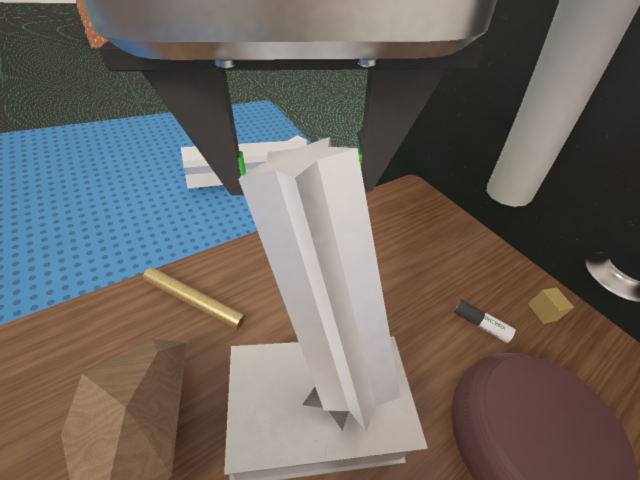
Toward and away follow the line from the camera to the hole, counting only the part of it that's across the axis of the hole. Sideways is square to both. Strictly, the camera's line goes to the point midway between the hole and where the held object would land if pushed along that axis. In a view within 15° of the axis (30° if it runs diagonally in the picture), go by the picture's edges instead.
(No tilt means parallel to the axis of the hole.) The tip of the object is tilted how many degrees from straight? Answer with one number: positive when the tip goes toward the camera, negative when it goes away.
+3°
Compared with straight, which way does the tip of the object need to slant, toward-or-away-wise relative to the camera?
Away from the camera
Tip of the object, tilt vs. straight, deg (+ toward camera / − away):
3°
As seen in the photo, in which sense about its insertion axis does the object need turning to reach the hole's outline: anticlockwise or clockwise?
anticlockwise
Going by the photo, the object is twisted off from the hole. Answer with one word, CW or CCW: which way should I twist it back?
CCW
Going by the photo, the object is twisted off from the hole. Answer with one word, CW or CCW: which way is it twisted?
CW
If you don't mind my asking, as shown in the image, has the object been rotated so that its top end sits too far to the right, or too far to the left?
Its top end sits 26° too far to the left.
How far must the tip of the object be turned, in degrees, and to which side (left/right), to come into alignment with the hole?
26 degrees, left
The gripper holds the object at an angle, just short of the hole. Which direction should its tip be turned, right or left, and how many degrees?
Left, 26 degrees
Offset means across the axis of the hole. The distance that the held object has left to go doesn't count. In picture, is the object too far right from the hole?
Yes
